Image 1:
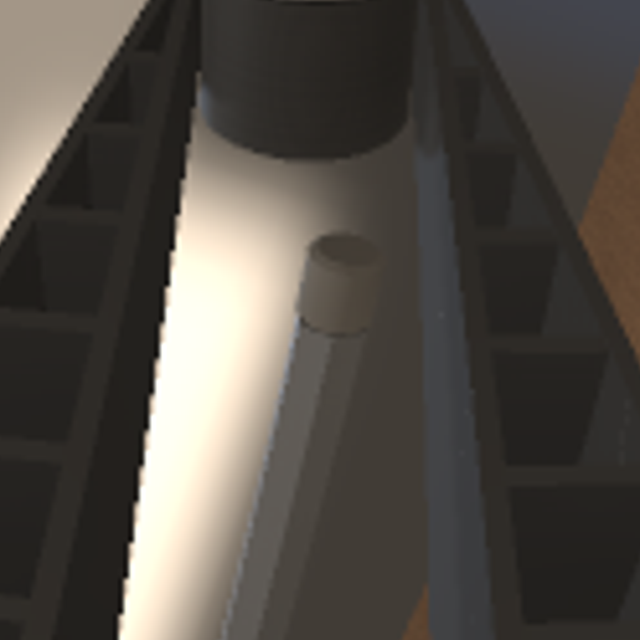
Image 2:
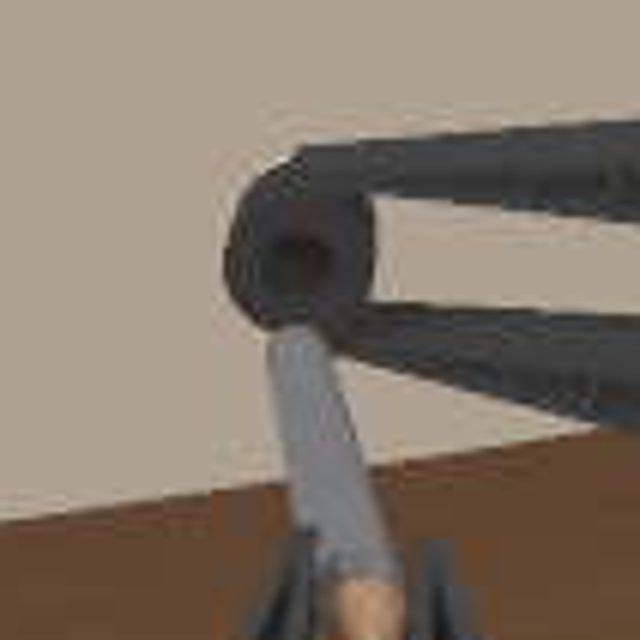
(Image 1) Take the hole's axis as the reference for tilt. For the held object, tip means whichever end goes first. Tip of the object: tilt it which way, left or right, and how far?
8° to the left

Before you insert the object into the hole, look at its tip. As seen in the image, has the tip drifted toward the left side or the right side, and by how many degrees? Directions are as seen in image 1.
The right side, 8 degrees

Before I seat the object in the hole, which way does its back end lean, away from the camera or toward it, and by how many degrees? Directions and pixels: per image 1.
Toward the camera, by 8 degrees.

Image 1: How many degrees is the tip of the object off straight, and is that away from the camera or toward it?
8°, away from the camera

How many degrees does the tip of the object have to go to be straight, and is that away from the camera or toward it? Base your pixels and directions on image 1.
8°, toward the camera

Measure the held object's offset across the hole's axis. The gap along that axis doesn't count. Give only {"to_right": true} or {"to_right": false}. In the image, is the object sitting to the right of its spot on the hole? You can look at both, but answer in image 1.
{"to_right": true}
